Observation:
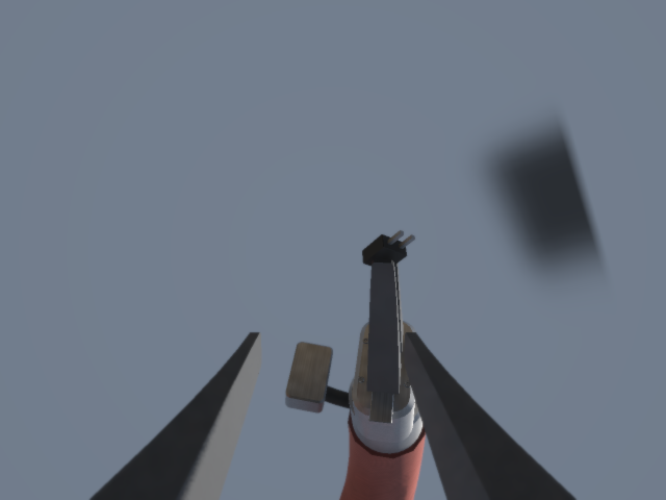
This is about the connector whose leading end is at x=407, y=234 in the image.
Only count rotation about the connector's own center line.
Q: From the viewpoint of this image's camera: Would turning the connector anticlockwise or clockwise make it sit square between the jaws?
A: Clockwise
